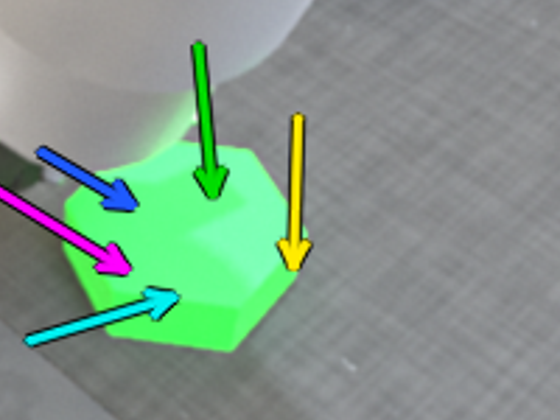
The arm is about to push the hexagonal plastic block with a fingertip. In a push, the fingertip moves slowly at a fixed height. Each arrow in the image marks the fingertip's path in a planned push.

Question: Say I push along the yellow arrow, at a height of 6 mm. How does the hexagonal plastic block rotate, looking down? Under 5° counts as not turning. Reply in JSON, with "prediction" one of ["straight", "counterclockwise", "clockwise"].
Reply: {"prediction": "clockwise"}
